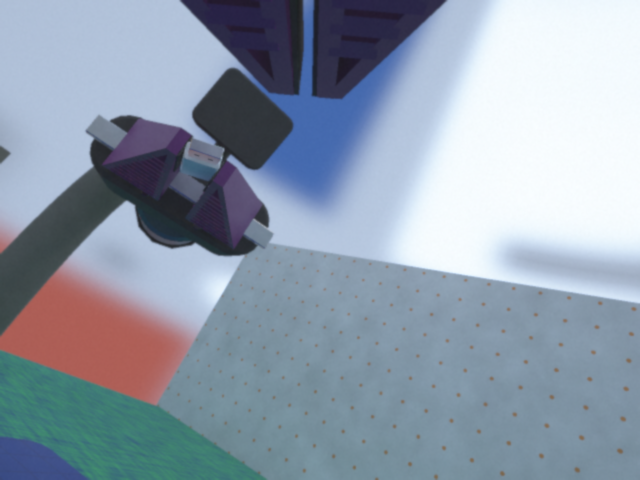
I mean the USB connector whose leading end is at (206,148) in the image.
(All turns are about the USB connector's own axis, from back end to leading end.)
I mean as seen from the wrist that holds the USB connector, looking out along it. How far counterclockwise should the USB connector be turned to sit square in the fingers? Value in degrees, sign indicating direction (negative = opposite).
18.4
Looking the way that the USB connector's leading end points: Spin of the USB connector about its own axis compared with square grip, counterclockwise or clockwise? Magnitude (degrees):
18.4° clockwise
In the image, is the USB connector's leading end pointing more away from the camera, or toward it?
Toward
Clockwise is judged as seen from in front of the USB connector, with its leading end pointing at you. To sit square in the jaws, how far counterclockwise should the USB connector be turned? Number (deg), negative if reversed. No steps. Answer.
-18.4
